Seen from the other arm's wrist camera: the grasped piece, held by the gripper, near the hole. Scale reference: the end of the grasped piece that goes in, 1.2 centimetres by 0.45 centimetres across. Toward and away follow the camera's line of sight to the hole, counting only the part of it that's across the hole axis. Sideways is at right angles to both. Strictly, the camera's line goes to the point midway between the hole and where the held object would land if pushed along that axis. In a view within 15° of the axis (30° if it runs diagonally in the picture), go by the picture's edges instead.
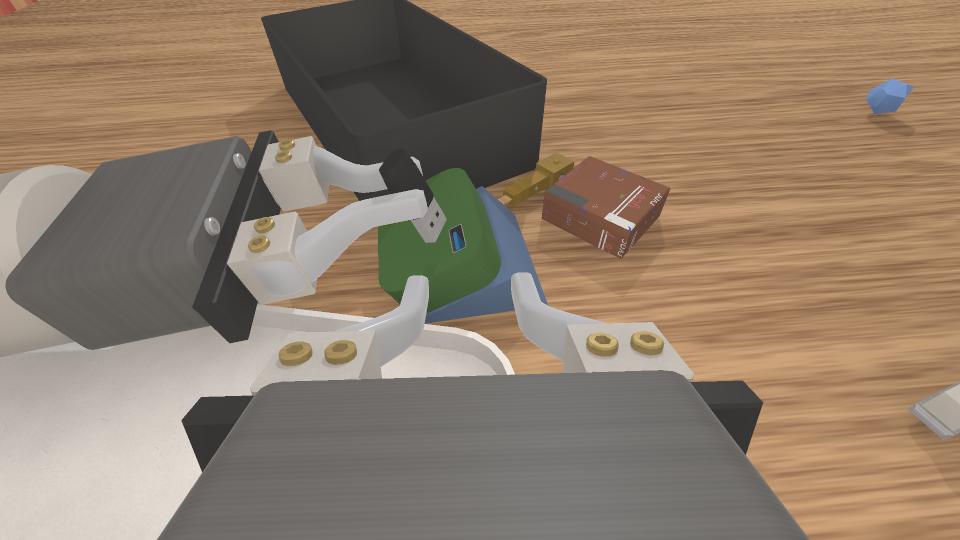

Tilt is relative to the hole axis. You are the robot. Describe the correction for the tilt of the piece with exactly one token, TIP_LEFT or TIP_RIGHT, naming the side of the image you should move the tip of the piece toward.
TIP_RIGHT
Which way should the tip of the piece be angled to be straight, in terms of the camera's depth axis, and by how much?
Away from the camera, 3°
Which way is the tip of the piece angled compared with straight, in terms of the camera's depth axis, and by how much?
Toward the camera, 3°
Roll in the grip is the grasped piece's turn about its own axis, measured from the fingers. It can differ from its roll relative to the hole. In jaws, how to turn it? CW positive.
-28°
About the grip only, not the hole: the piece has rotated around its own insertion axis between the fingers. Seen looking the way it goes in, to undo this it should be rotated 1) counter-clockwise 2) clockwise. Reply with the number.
1
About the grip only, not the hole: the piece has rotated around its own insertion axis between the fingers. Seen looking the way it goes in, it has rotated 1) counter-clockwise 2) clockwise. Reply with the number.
2
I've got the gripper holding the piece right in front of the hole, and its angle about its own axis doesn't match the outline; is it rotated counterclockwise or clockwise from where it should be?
It's rotated 28° clockwise from where it should be.
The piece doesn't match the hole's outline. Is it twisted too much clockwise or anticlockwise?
clockwise
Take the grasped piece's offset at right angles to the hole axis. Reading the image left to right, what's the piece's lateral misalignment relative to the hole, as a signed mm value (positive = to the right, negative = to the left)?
-4.4 mm
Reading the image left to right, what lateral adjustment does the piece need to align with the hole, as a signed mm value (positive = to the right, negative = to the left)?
+4.4 mm
